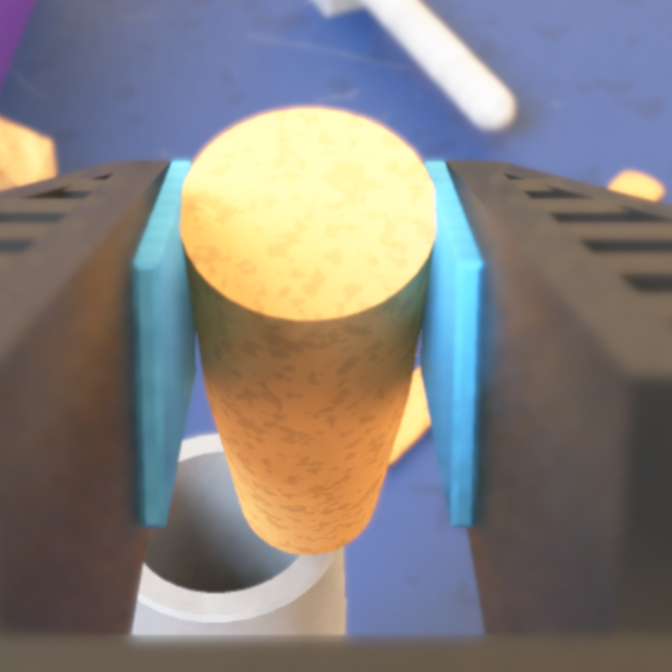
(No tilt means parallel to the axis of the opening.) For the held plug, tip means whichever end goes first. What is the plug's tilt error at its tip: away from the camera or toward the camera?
The tip is off by 16° away from the camera.
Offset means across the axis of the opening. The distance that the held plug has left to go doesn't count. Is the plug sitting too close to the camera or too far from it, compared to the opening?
Too close
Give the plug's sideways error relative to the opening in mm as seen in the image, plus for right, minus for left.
+7.6 mm
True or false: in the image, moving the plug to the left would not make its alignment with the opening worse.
True
